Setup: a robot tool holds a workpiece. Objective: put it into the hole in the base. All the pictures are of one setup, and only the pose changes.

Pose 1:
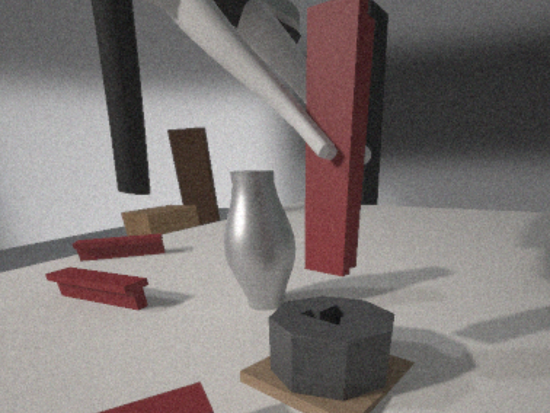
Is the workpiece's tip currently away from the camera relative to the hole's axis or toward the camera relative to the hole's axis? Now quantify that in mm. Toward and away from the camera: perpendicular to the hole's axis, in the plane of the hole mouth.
0.0 mm
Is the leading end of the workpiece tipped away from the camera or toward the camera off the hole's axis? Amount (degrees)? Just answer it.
0°
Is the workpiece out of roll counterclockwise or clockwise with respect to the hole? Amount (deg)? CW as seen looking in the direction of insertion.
0°
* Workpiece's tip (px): (335, 268)
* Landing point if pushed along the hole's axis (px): (333, 312)

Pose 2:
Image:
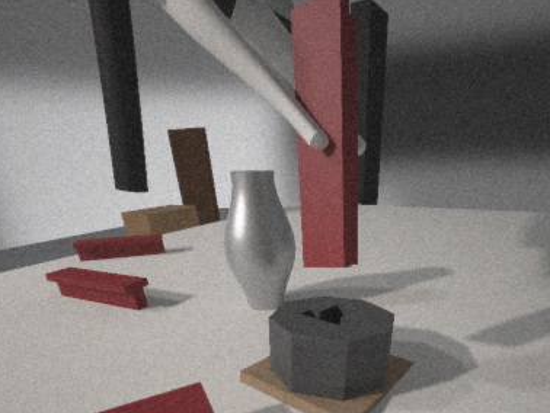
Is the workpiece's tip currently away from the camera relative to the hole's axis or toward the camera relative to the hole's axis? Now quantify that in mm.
Toward, 8.9 mm
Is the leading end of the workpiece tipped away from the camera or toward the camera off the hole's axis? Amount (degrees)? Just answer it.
Toward, 9°
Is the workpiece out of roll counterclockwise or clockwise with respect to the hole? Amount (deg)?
0°
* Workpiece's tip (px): (336, 265)
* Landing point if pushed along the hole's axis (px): (333, 319)

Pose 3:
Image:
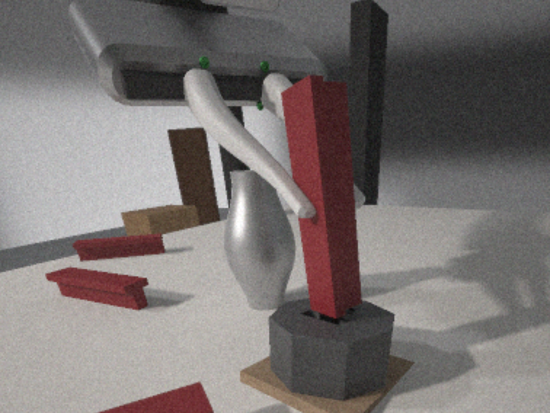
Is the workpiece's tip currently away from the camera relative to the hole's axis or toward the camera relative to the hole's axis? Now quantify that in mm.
Away, 1.8 mm
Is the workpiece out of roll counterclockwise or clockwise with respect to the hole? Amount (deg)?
Clockwise, 19°
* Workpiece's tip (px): (339, 307)
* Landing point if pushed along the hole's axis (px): (339, 312)

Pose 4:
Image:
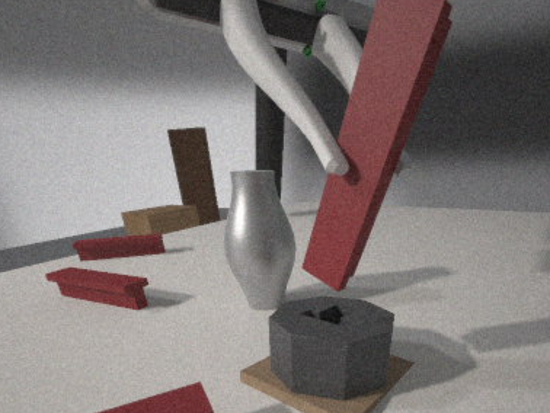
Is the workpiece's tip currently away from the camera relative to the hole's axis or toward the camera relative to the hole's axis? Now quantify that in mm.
Toward, 6.0 mm
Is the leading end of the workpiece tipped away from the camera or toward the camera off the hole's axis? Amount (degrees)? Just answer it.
Away, 11°
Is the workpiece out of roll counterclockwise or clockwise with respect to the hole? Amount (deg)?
Clockwise, 1°
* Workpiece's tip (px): (333, 275)
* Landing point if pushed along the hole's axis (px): (331, 317)

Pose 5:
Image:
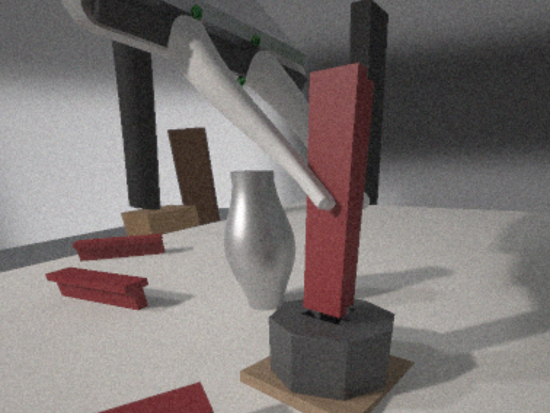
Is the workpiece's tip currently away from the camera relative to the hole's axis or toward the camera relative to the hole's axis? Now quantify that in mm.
Toward, 2.4 mm
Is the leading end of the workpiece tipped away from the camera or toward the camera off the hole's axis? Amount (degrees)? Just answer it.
Toward, 1°
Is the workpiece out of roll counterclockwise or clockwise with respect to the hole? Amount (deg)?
Clockwise, 1°
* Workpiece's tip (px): (333, 307)
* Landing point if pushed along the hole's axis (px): (333, 314)

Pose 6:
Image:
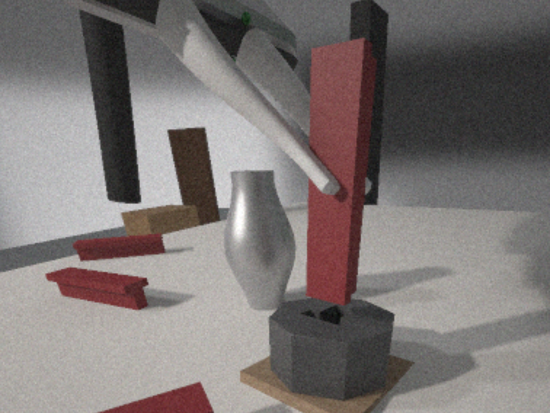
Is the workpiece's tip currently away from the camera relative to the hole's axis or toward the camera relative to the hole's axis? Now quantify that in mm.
Toward, 2.4 mm
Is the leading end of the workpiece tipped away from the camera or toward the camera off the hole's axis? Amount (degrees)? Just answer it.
0°
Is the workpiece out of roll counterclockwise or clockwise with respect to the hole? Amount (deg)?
Counterclockwise, 2°
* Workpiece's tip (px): (336, 295)
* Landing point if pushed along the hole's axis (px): (335, 314)

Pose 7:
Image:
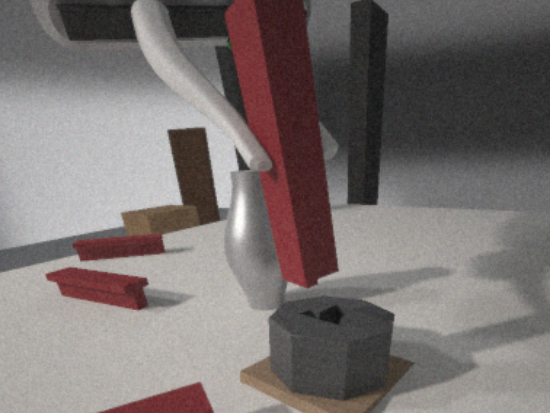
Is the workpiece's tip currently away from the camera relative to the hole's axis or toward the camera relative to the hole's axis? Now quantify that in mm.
Toward, 10.2 mm
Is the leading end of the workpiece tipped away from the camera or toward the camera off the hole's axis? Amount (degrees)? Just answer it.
Away, 4°
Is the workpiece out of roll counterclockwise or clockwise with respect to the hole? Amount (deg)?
Clockwise, 19°
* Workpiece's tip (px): (313, 276)
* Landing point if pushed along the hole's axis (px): (312, 319)

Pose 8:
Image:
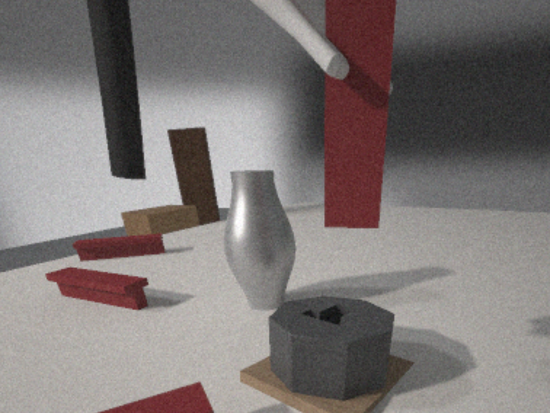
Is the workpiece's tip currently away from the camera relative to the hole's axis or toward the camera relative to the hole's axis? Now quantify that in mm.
Toward, 10.6 mm
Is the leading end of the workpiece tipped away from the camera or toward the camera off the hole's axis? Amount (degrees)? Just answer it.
Away, 3°
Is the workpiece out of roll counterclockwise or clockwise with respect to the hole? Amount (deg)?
Counterclockwise, 27°
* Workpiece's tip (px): (353, 223)
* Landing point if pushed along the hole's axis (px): (346, 321)
